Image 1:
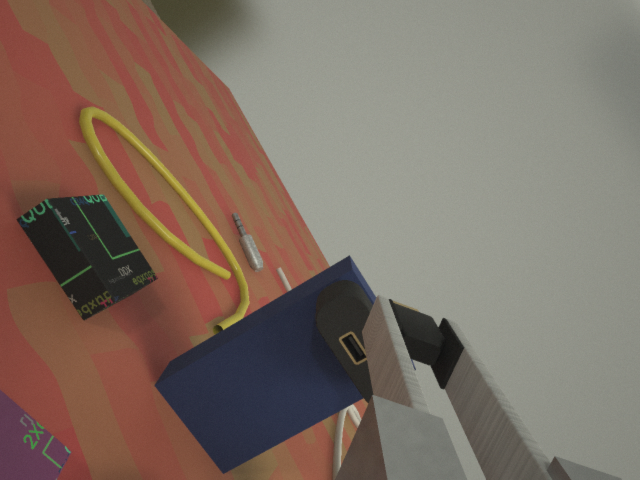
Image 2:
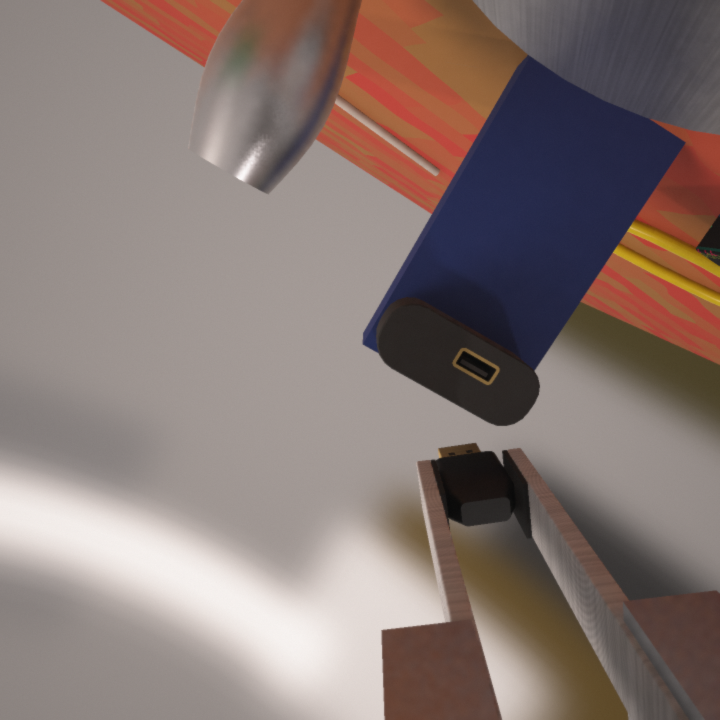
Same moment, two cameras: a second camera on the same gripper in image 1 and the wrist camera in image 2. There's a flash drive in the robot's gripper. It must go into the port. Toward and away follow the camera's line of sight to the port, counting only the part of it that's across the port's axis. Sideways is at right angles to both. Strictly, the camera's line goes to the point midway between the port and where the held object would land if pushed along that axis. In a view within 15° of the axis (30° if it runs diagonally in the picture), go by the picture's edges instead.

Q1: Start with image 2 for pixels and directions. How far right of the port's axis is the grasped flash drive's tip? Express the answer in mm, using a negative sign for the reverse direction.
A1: -17.9
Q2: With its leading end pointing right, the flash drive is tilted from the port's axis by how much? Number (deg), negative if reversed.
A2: -1
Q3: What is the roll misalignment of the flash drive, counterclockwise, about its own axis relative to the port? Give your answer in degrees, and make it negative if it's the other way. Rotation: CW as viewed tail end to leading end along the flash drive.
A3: +38
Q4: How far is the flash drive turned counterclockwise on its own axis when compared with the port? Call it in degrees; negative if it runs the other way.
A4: +38
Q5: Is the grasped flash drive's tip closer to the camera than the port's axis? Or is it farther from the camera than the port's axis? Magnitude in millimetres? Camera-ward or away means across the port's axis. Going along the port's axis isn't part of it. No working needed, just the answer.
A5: Farther, 19.3 mm
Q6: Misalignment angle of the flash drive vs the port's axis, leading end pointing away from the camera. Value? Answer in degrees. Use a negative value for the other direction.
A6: -3
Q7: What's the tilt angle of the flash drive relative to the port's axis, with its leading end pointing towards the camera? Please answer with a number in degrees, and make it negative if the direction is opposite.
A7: +3
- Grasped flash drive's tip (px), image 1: [401, 309]
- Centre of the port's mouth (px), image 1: [354, 348]
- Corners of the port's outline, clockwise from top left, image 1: [341, 339], [351, 333], [366, 357], [356, 362]
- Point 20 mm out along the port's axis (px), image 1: [357, 374]
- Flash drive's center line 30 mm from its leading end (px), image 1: [415, 342]
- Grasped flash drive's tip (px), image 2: [457, 451]
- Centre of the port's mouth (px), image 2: [476, 366]
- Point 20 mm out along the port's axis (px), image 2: [489, 383]
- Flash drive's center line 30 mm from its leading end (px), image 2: [480, 499]
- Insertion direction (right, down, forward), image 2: [0.01, -0.22, 0.97]
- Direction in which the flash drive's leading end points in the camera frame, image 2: [-0.03, -0.26, 0.97]
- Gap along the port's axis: 6.7 mm
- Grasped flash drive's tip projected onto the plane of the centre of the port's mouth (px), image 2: [454, 443]
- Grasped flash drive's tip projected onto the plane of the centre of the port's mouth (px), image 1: [398, 302]
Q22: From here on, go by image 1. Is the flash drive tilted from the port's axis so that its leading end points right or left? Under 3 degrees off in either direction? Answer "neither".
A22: neither
